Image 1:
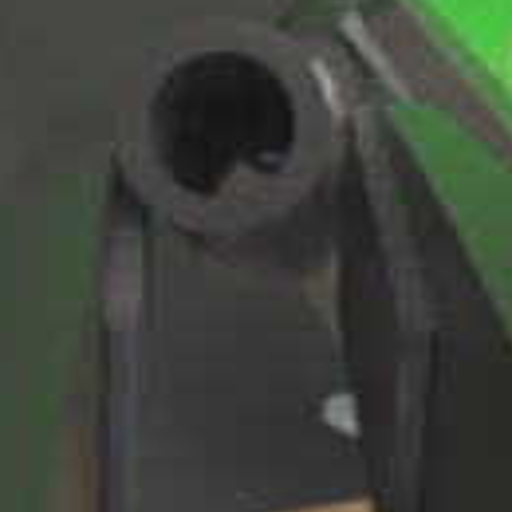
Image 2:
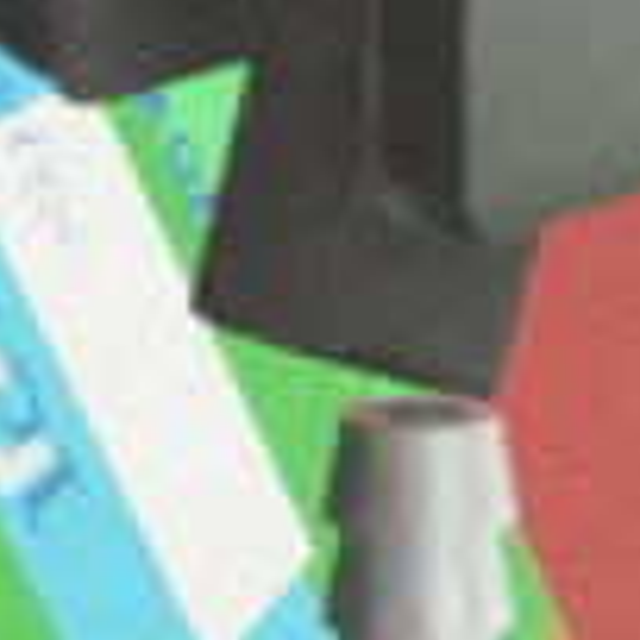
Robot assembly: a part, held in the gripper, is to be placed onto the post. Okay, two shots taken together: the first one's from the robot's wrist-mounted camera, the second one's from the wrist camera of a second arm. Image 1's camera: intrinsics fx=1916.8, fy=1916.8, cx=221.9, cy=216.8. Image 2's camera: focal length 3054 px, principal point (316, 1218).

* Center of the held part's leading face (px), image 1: (270, 208)
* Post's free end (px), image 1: (274, 137)
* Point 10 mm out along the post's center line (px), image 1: (254, 173)
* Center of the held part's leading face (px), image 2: (341, 359)
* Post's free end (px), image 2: (419, 412)
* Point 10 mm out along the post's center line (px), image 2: (421, 95)
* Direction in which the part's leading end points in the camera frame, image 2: [-0.26, 0.94, 0.21]
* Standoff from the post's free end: 2.4 mm
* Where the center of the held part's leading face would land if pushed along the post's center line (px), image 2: (341, 435)
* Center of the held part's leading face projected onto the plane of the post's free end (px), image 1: (275, 198)
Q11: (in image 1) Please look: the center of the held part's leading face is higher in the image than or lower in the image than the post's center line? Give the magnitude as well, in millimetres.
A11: 4.1 mm lower
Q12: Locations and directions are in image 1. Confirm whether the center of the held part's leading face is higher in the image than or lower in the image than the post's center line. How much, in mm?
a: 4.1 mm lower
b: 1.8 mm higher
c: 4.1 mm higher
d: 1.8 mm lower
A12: a
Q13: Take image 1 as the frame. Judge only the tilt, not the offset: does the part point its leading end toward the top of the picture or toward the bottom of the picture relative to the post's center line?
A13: Down
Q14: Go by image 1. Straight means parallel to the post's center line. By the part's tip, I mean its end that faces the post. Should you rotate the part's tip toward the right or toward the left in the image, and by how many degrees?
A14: Toward the right, 2°
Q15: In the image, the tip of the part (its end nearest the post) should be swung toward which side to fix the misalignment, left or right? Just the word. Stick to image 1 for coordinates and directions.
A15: right
